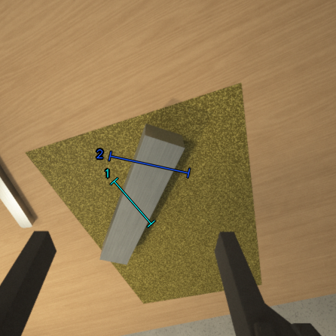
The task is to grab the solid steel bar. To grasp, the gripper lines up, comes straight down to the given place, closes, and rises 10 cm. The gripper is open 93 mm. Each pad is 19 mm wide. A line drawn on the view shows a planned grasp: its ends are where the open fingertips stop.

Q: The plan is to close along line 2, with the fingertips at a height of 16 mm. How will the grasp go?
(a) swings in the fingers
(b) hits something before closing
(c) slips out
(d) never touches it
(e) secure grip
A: a
